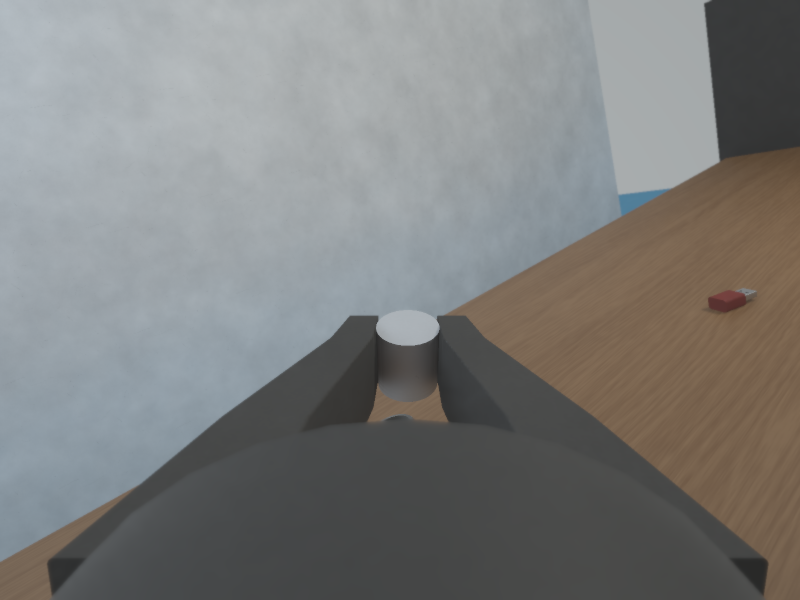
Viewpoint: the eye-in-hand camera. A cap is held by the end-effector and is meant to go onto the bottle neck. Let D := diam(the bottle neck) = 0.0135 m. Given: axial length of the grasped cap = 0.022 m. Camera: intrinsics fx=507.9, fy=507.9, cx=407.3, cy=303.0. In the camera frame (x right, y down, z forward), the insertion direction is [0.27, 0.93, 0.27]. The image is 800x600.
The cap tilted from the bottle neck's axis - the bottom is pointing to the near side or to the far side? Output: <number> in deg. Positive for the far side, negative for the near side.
18
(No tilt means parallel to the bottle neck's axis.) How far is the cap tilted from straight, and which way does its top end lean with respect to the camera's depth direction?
18 degrees, top end toward the camera
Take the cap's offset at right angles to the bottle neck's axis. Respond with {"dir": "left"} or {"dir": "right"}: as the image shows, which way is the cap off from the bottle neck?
{"dir": "right"}
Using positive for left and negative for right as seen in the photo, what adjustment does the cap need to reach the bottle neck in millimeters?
+8.4 mm
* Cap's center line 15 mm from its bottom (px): [407, 344]
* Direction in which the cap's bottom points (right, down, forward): [0.00, 0.85, 0.52]
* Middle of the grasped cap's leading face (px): [407, 382]
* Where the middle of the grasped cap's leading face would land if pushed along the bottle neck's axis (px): [416, 412]
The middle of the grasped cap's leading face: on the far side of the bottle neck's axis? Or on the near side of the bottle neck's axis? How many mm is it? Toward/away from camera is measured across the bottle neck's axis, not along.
3.1 mm to the far side
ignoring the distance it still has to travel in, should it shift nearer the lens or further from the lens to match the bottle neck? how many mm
nearer the lens, 3.1 mm
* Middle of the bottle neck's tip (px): [393, 424]
